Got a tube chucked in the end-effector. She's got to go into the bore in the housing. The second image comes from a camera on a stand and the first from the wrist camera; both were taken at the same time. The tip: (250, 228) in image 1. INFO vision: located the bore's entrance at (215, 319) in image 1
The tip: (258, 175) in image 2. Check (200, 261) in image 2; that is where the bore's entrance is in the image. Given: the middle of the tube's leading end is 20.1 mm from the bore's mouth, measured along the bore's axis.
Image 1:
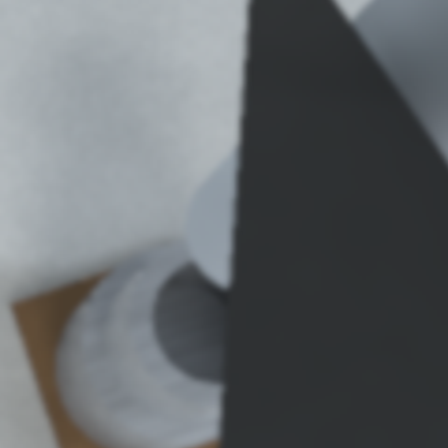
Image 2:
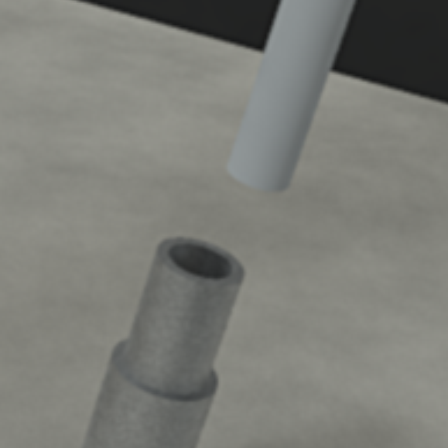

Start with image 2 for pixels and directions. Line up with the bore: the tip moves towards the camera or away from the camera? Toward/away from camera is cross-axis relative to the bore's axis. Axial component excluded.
Away
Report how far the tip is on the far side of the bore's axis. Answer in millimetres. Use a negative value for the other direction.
-3.1
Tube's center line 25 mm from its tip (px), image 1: (307, 179)
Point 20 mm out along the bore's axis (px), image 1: (252, 294)
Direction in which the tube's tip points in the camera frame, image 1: [0.00, 0.24, 0.97]
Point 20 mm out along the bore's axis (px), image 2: (234, 160)
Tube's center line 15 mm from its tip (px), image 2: (285, 94)
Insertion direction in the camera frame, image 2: [-0.24, 0.87, 0.43]
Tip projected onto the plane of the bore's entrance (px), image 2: (223, 277)
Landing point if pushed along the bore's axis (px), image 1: (213, 259)
